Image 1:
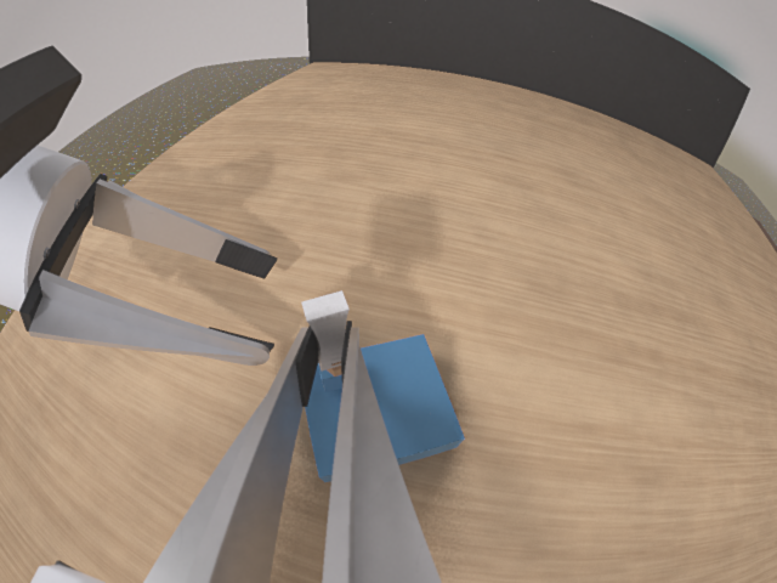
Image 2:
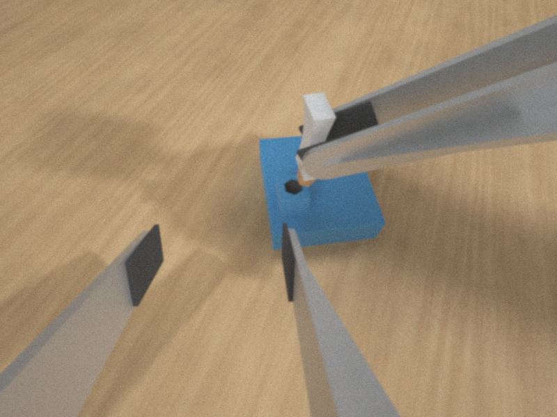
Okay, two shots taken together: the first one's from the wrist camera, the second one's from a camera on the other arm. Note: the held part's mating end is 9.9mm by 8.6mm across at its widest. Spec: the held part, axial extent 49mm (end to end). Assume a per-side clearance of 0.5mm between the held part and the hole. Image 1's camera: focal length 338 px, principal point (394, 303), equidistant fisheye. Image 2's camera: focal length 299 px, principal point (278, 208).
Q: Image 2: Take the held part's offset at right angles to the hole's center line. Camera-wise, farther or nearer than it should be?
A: Farther

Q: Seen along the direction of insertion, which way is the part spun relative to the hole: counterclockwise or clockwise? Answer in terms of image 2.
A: It's spun counterclockwise.

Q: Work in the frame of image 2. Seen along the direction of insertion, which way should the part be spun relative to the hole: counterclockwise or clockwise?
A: It should be spun clockwise.

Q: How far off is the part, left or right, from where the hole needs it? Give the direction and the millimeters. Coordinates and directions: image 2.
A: 6 mm right

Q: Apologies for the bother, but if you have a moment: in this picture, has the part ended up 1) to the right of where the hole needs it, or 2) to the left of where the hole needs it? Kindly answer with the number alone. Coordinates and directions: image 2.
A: 1
